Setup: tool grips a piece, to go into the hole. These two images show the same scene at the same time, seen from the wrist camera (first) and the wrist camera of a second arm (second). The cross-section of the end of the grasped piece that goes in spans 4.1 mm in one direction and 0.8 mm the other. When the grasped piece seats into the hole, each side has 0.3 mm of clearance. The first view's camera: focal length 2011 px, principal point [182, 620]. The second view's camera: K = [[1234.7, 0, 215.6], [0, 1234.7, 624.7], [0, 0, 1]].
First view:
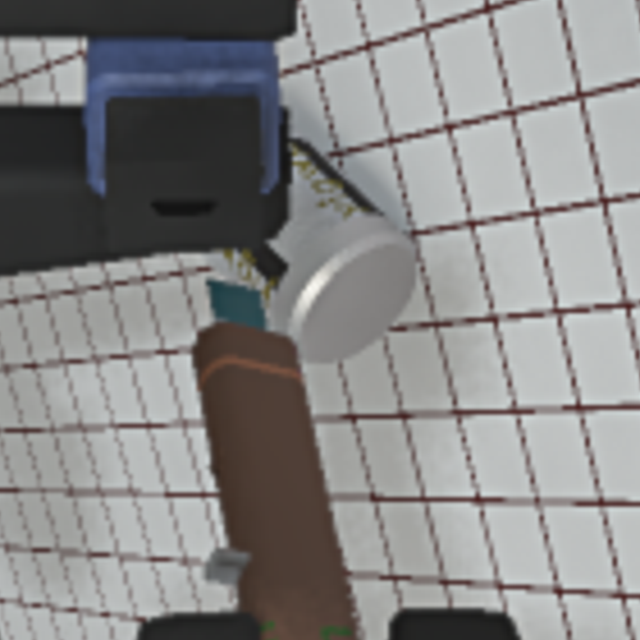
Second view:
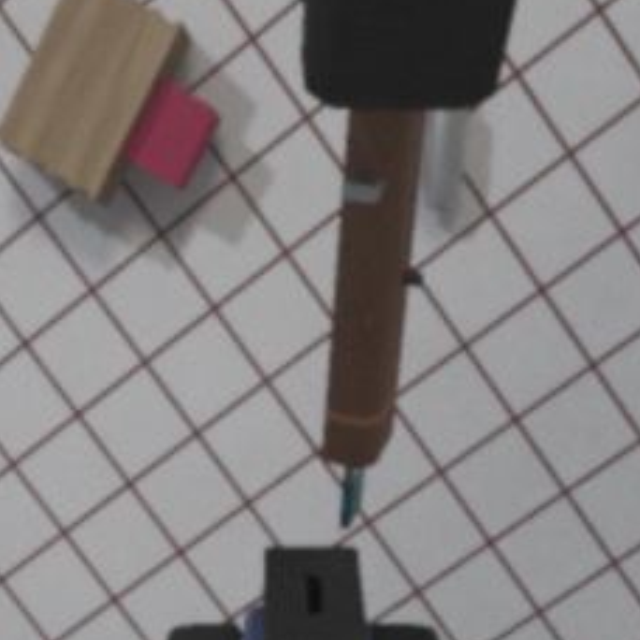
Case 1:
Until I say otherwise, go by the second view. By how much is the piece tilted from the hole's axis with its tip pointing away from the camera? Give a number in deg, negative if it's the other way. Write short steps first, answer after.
If it were straight, the piece would be seen about 48° from end-on
It's seen about 54° from end-on
Its back end leans 54 - 48 = 6° further from the camera, so its tip points nearer to the camera
Answer: -6
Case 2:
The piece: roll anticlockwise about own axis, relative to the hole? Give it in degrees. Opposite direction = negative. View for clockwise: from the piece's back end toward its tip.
-22
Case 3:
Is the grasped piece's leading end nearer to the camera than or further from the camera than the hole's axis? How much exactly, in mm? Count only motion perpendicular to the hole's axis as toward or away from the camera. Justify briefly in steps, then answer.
The second view: tip at [351, 516], hole at [314, 594]
The first view: tip at [231, 287], hole at [184, 207]
Let g be the gap along the axis, d the offset away from the second view's camera, and s the offset to the right in the second view
s ≈ 2.2 mm
In the second view it looks 6.2 mm out along the axis: 0.7 g + 0.71 d - 0.01 s = 6.2
In the first view it looks 3.1 mm across the axis (right is positive): 0.99 d - 0.13 s = 3.1
Solving: g = 5.4 mm, d = 3.4 mm
Answer: further, 3.4 mm
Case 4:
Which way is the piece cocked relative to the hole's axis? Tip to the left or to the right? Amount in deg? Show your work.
Tip at [351, 516]
20 mm back along its center line: [373, 273]
If it were straight, that would be at [375, 288]
The difference has a component of 3.3 px to the left
At about 15.2 px/mm, that's 3.3 / 15.2 = 0.2 mm
Its back end leans asin(0.2 / 20) = 1° that way, so its tip points to the right
Answer: right, 1°
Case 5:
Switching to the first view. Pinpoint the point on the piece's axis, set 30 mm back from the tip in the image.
[296, 611]
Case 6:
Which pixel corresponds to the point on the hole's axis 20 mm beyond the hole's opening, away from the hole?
[188, 402]
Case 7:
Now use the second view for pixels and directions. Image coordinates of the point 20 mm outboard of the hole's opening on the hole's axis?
[332, 385]
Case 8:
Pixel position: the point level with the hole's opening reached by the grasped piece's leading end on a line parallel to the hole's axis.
[345, 566]
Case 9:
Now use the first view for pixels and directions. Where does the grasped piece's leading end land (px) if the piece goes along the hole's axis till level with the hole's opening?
[229, 238]
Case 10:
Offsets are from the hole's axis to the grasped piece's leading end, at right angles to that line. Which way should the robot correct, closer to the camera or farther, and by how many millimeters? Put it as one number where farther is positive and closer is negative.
-2.7 mm
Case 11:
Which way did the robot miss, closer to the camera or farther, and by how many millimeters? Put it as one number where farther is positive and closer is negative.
+2.7 mm
